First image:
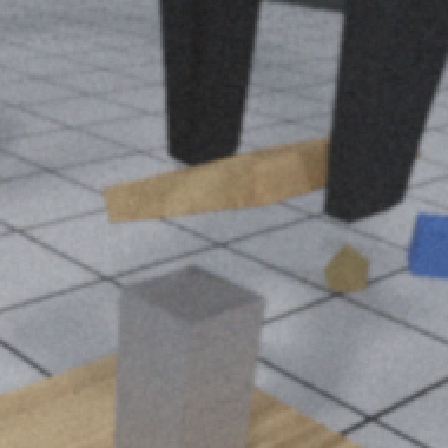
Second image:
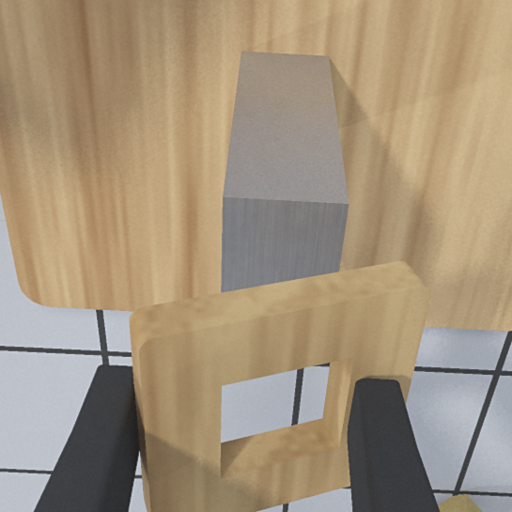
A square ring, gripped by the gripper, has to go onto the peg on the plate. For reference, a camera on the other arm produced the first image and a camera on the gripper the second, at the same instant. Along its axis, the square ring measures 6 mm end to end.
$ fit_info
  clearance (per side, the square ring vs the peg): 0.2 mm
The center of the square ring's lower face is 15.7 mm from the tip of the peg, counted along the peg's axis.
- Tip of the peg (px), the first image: [192, 292]
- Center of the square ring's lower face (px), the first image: [259, 192]
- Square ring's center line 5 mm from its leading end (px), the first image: [255, 162]
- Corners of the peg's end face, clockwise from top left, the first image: [120, 287], [194, 264], [266, 297], [190, 325]
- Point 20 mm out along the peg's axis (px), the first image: [203, 179]
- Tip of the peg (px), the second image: [281, 251]
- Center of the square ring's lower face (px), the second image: [269, 388]
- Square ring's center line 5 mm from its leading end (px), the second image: [281, 413]
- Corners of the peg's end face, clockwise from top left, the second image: [222, 197], [348, 203], [334, 301], [220, 295]
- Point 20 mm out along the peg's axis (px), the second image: [281, 341]
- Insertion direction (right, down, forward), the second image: [0.03, -0.61, 0.79]
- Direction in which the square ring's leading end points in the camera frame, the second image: [-0.33, -0.57, 0.75]
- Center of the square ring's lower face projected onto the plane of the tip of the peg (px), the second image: [271, 317]
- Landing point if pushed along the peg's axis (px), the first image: [248, 276]
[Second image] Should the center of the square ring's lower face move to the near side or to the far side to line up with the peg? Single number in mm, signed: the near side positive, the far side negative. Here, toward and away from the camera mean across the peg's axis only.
+13.2
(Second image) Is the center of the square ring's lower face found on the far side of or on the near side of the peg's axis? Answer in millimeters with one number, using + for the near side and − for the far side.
-13.2
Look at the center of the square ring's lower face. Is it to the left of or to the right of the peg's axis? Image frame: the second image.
Left
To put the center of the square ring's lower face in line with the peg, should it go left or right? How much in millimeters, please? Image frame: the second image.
1.5 mm right
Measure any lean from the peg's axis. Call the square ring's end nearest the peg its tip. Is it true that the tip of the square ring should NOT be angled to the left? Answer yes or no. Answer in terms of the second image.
yes
